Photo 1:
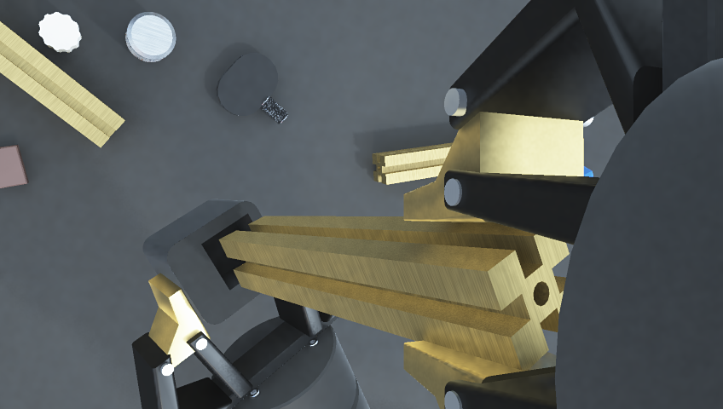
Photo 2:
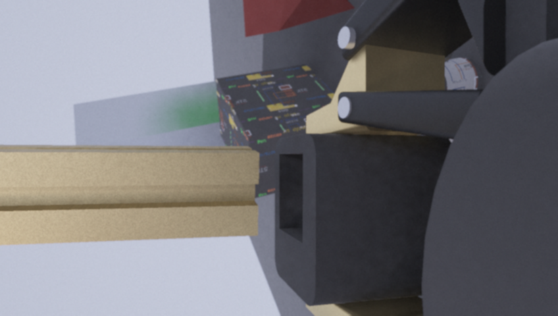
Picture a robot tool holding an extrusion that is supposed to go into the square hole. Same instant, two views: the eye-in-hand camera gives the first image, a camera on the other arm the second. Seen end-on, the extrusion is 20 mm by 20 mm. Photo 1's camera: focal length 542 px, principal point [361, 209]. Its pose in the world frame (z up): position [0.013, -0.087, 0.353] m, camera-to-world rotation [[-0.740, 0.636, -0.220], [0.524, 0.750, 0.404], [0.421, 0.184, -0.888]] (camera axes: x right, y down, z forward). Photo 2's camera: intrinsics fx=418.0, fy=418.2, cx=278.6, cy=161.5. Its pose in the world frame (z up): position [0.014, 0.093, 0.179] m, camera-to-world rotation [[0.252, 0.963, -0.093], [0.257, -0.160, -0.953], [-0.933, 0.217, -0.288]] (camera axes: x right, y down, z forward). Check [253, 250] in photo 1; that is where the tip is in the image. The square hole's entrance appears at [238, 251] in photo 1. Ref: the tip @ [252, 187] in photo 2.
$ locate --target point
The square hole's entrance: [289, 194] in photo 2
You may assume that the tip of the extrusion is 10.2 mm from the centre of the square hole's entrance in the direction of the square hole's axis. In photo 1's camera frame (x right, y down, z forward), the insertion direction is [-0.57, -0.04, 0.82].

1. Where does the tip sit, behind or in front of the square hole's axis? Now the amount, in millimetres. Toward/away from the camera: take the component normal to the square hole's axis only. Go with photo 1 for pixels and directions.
behind, 1.1 mm
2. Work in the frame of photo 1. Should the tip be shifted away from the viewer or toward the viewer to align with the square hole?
toward
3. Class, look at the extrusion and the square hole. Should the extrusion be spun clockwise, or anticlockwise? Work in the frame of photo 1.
anticlockwise
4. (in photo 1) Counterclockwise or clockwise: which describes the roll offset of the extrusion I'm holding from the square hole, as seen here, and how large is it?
Clockwise, 6°.
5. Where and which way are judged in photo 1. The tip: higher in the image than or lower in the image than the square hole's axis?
higher
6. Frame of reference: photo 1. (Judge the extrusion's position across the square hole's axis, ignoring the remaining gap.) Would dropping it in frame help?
Yes
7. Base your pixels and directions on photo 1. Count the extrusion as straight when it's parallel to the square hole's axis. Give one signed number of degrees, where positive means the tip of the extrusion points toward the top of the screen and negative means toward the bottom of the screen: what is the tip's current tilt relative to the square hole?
-2
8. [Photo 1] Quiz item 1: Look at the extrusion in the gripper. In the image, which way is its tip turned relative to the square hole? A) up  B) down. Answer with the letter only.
B
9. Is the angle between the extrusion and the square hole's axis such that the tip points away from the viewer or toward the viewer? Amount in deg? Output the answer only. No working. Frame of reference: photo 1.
away, 2 degrees
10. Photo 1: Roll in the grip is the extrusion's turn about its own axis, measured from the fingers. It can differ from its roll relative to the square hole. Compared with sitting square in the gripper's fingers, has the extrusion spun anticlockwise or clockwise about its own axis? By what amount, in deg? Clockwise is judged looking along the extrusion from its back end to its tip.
anticlockwise, 26 degrees
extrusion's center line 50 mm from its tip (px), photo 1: [316, 260]
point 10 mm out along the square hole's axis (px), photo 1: [249, 254]
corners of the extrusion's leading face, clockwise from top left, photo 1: [218, 239], [264, 215], [285, 261], [241, 287]
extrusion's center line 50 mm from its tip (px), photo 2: [43, 190]
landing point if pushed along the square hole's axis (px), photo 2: [289, 186]
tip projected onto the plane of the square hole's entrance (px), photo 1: [242, 248]
